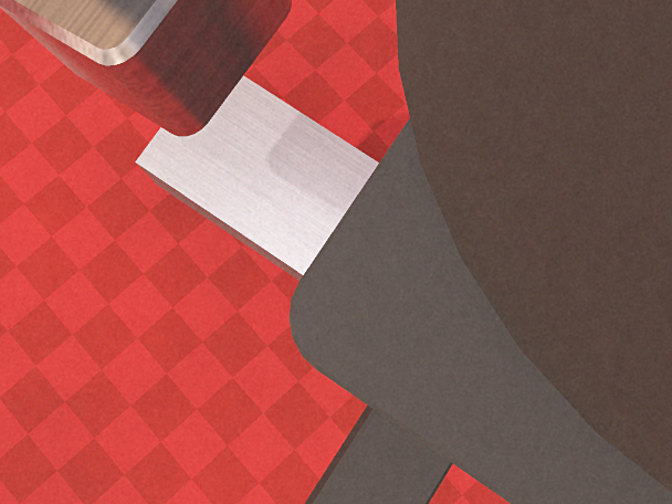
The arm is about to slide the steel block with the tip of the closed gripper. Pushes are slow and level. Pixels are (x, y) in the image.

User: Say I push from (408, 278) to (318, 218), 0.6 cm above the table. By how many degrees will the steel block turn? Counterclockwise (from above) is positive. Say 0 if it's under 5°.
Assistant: 0
